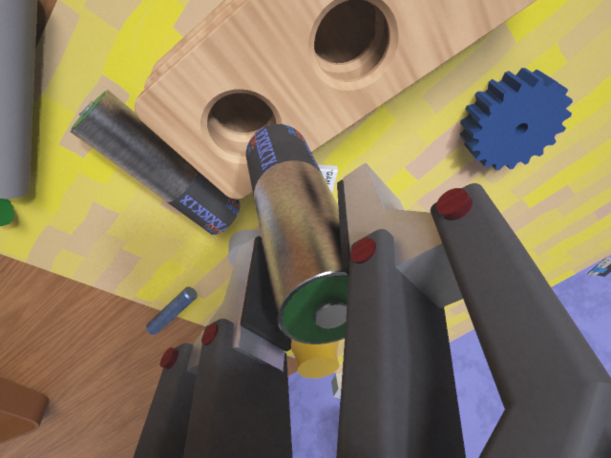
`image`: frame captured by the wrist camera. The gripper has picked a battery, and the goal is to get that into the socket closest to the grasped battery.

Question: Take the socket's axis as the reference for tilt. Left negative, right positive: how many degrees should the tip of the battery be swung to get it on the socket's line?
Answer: 5°

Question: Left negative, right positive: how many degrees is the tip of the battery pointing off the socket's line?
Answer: -5°

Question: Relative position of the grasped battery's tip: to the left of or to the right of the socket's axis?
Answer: right

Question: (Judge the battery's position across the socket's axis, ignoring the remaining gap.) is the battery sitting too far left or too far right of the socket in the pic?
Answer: too far right

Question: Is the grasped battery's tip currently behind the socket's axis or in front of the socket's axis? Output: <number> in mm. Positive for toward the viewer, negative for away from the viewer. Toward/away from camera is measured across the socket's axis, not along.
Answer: -5.6

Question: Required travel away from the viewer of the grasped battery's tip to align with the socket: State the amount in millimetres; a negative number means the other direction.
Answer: -5.6

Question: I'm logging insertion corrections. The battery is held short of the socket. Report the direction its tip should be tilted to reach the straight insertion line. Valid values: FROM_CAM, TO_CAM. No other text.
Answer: TO_CAM

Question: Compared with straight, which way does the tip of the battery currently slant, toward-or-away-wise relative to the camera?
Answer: Away from the camera

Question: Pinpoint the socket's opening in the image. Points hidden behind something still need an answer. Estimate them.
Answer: [242, 129]

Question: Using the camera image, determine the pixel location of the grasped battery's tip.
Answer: [276, 153]

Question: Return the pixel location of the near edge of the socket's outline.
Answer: [239, 95]

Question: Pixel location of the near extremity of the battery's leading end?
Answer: [276, 123]

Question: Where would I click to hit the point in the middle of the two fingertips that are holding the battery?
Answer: [314, 226]

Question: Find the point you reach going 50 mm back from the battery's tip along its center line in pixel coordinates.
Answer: [308, 246]

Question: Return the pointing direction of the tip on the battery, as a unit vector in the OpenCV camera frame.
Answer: [-0.21, -0.59, 0.78]

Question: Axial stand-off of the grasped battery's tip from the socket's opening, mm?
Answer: 6.9 mm

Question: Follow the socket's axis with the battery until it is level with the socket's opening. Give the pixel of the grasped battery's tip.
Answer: [275, 143]

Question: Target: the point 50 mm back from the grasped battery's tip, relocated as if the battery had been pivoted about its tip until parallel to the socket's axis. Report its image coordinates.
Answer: [289, 262]
